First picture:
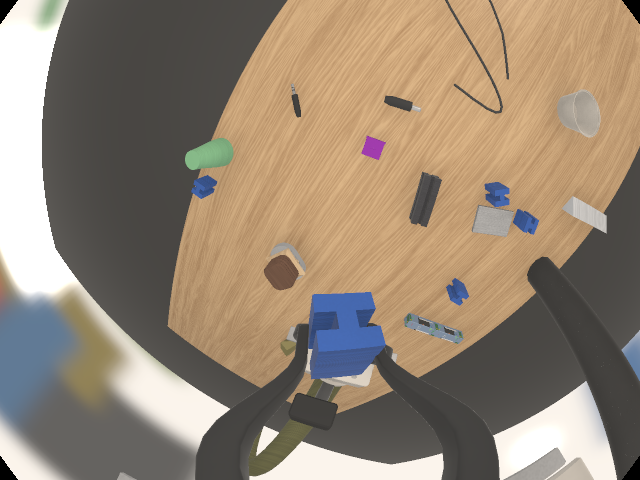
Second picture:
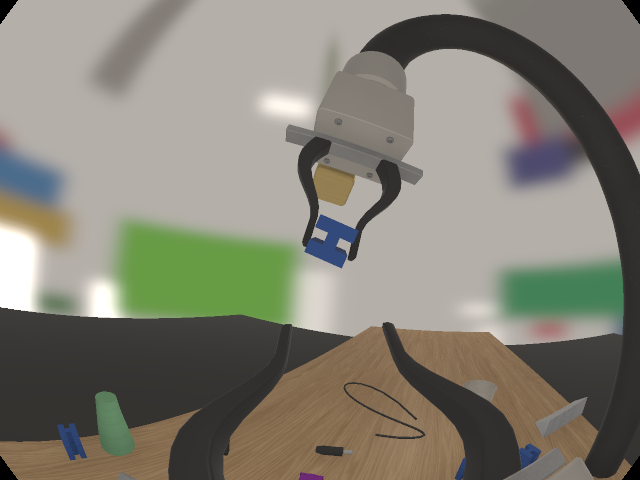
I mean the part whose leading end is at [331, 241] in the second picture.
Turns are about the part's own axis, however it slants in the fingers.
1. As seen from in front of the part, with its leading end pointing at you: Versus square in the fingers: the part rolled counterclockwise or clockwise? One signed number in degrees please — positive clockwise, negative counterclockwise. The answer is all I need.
6

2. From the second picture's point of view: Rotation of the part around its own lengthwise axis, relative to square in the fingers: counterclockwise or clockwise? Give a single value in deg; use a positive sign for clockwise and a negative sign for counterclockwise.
6
